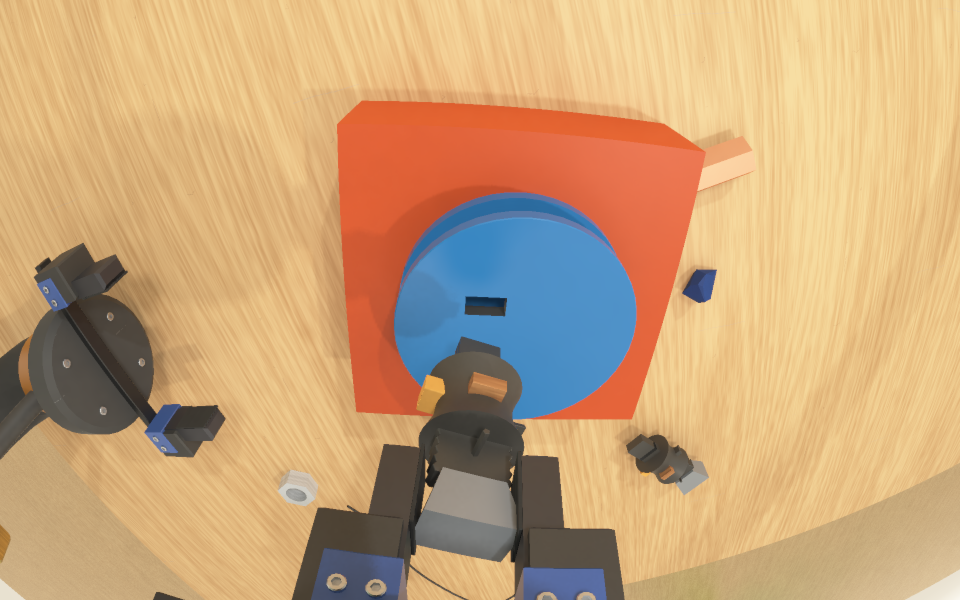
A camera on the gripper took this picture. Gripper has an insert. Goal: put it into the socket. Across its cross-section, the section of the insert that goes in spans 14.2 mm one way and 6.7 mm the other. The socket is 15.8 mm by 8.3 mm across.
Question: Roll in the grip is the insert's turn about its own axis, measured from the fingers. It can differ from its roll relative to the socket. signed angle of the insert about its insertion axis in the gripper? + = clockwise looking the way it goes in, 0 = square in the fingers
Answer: +15°
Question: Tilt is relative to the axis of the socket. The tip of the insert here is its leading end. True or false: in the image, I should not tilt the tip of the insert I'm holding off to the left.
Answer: False
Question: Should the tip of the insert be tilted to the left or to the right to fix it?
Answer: The tip should be tilted to the left.
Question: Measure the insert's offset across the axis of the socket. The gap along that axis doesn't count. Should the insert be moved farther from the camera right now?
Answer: No
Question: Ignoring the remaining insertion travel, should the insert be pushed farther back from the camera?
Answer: No.
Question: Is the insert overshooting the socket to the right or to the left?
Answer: left
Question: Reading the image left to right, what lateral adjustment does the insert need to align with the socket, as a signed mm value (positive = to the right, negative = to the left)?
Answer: +3.6 mm
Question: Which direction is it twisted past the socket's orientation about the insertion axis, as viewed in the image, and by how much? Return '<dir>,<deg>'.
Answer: clockwise,15
